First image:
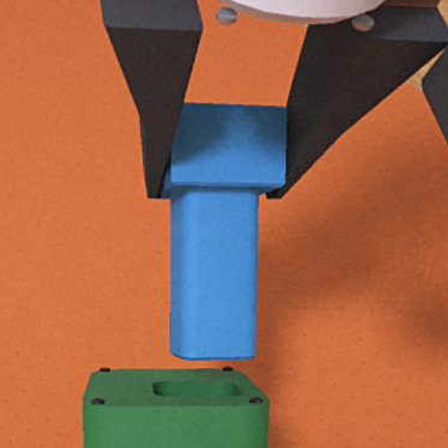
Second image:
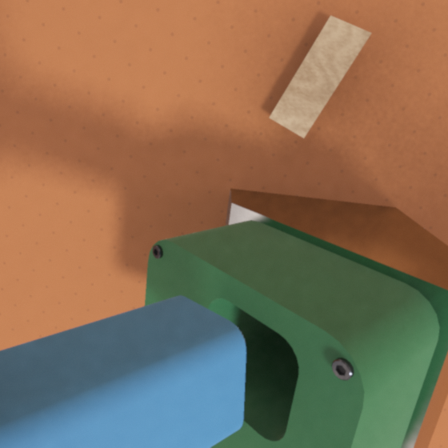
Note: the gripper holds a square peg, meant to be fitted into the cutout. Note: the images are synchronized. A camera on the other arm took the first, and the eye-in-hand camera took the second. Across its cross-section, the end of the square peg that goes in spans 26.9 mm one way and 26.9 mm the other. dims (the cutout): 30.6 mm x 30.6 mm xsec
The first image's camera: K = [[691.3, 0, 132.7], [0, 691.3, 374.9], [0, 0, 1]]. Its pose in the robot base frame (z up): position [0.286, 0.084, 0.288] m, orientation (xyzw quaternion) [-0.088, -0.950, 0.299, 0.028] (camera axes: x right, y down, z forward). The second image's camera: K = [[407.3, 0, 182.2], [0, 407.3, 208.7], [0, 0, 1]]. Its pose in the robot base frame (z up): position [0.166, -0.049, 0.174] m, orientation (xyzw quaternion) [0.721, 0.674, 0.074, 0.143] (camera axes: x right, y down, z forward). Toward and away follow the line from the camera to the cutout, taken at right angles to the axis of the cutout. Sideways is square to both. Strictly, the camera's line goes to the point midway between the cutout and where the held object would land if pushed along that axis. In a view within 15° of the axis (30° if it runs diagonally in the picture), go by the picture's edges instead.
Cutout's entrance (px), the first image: (195, 388)
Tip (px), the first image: (211, 356)
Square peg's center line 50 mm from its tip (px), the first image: (213, 213)
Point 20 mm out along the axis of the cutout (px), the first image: (196, 332)
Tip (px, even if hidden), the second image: (208, 357)
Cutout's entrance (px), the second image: (243, 366)
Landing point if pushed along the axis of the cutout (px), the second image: (238, 342)
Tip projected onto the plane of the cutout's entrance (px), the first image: (211, 386)

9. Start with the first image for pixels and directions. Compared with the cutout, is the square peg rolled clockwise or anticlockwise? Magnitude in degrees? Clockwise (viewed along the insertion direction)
Anticlockwise, 8°

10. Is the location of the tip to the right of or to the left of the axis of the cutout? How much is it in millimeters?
Right, 5.4 mm

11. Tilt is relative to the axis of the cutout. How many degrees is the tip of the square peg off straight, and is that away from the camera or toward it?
2°, toward the camera

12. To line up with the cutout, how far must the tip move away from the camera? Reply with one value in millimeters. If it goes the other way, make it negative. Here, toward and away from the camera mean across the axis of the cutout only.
-3.5

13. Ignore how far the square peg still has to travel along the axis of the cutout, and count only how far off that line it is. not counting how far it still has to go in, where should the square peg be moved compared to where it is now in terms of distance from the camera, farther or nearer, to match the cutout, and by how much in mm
nearer, 3.5 mm
